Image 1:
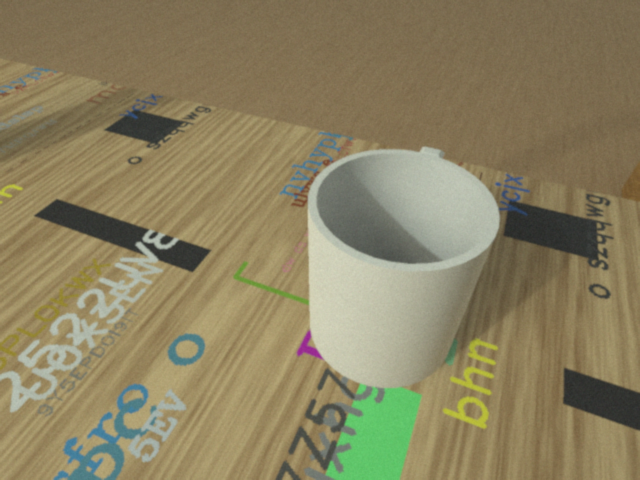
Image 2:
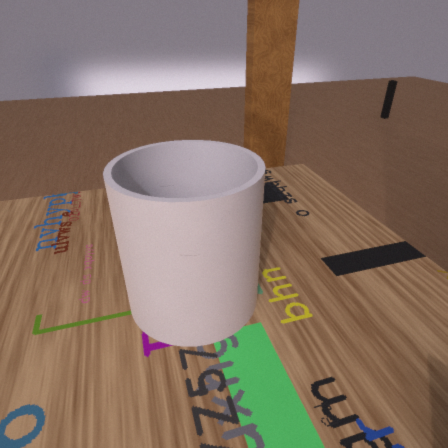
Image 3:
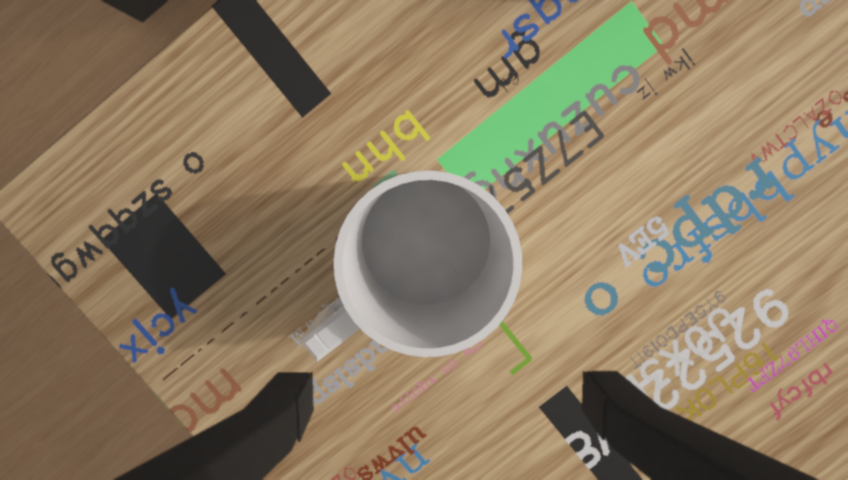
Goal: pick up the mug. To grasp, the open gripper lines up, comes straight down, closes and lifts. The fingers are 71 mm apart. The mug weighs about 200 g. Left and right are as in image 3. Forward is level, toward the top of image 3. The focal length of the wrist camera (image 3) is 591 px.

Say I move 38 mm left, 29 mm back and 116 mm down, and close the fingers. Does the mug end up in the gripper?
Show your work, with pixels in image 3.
Open fingertips: (278, 357) and (431, 357)
Their height above the table: 56 mm
Way in: clear.
The fingers overlap it by 16 mm from their tips.
They only catch its edge, so the first finger pushes it aside.
Answer: No
